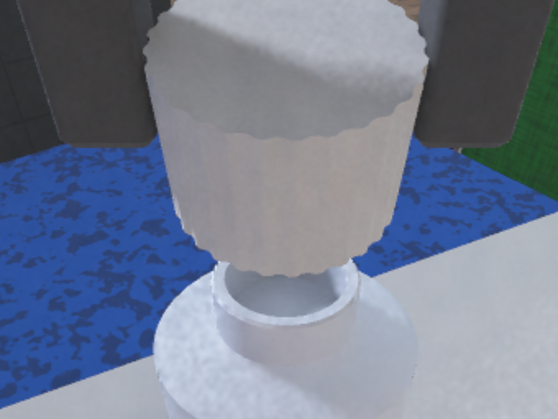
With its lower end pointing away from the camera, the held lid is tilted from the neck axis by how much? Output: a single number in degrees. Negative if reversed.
11.8
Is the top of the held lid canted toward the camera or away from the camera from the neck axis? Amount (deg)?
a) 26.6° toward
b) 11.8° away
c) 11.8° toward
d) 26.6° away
c
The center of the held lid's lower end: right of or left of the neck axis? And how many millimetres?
0.2 mm left
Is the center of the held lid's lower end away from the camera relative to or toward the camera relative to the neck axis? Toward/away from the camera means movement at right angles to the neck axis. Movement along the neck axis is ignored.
toward
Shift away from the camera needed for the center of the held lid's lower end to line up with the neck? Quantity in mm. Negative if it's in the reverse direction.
7.8
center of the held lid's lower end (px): (284, 191)
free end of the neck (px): (285, 275)
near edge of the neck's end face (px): (286, 325)
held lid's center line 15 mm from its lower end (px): (285, 108)
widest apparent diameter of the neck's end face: 144 px
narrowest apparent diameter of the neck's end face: 90 px
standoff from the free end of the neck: 23.7 mm
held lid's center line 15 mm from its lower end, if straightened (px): (284, 97)
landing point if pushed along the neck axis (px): (284, 300)
